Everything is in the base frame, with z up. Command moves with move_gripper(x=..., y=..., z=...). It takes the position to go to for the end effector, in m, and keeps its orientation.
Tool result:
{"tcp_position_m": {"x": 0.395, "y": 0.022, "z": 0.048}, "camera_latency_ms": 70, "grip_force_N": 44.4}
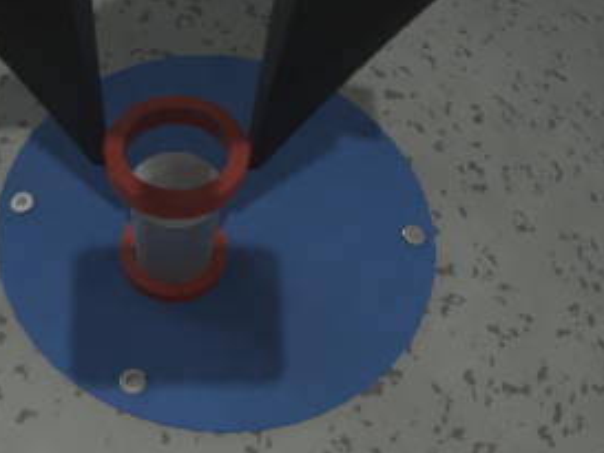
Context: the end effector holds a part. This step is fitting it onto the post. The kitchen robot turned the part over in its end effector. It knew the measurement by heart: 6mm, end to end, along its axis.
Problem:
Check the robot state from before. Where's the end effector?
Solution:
{"x": 0.395, "y": 0.022, "z": 0.048}
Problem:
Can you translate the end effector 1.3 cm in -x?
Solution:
move_gripper(x=0.382, y=0.022, z=0.048)
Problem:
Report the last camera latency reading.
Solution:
70 ms
